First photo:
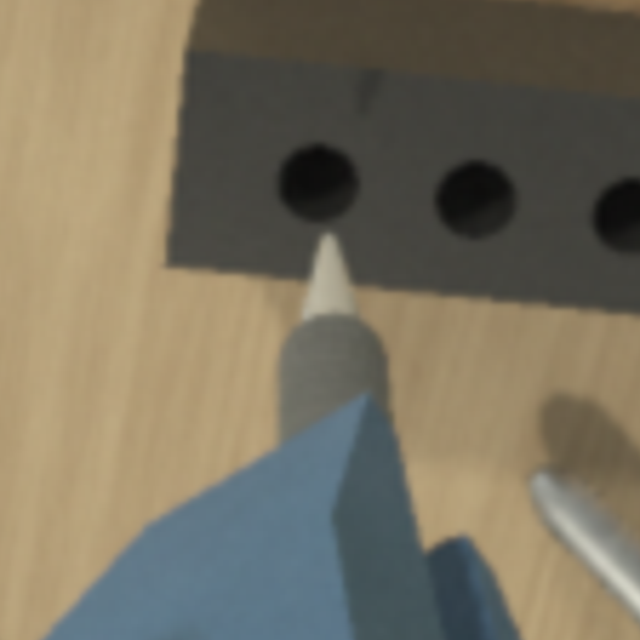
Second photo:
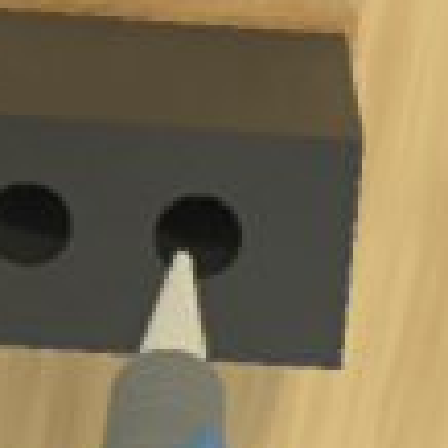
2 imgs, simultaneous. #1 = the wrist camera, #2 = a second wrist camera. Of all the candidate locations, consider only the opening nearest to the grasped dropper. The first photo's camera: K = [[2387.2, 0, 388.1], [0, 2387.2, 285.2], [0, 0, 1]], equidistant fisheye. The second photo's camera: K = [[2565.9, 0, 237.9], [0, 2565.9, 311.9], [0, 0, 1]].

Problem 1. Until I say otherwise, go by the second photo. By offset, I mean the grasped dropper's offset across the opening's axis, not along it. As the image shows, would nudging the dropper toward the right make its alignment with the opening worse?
No

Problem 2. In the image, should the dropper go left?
No

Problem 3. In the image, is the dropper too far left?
Yes

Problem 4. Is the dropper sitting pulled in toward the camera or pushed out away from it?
Pulled in toward the camera, 2 mm.

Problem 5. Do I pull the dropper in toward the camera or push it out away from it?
Push it out away from the camera, 2 mm.

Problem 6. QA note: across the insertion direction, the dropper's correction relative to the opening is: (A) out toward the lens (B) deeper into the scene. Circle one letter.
B
